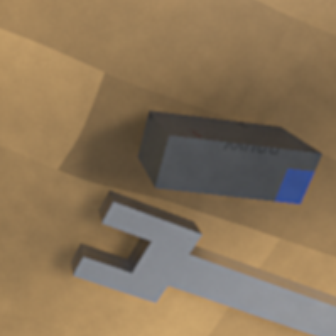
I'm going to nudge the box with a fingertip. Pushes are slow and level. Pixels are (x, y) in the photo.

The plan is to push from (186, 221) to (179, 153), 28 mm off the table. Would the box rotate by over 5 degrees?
Yes.
